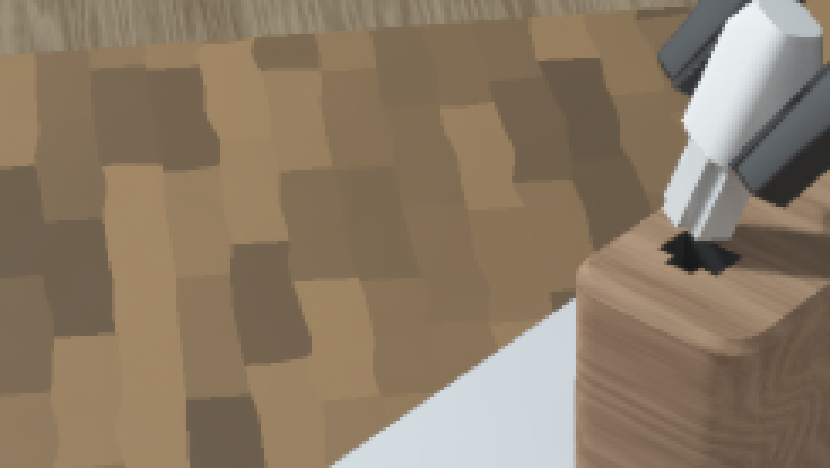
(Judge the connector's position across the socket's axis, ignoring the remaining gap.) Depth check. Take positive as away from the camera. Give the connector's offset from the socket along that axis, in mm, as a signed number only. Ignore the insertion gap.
+3.8

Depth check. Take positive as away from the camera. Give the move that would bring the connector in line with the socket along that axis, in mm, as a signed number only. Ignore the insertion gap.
-3.8

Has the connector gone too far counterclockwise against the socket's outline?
No

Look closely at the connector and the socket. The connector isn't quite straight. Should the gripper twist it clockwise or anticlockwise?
anticlockwise

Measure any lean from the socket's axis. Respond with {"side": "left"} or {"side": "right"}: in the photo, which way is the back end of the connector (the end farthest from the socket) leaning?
{"side": "right"}

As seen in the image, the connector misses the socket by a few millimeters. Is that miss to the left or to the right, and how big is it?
To the left, 0.9 mm

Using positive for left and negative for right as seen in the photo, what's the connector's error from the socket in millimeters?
+0.9 mm
